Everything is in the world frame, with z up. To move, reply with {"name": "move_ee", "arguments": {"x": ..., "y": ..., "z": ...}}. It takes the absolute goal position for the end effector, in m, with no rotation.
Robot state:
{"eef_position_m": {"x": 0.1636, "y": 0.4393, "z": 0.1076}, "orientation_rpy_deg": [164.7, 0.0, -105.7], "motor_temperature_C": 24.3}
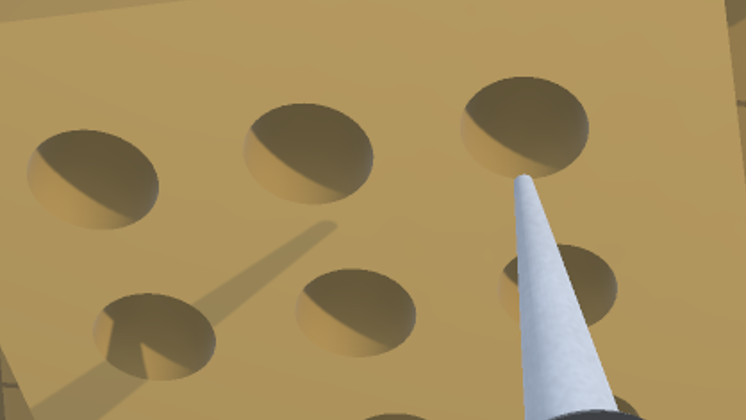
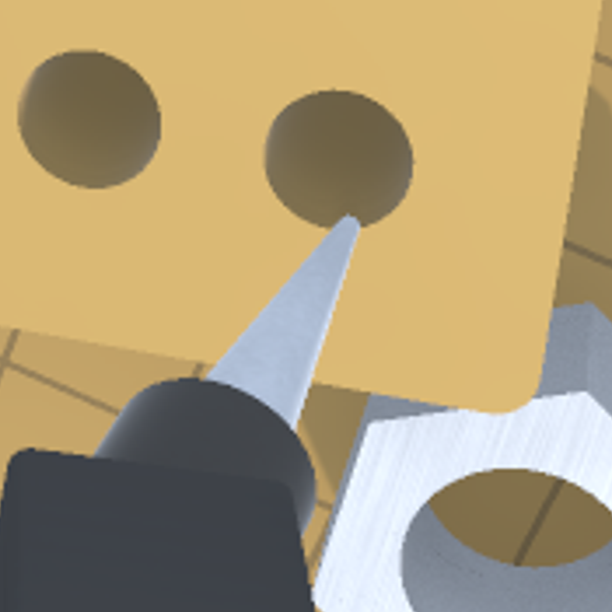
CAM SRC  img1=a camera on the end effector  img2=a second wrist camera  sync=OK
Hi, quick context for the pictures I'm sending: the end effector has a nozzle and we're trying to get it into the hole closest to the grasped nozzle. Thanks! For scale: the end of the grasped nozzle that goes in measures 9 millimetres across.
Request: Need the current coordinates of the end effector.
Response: {"x": 0.1636, "y": 0.4393, "z": 0.1076}
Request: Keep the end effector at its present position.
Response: {"name": "move_ee", "arguments": {"x": 0.1636, "y": 0.4393, "z": 0.1076}}
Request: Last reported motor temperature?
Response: 24.3 C
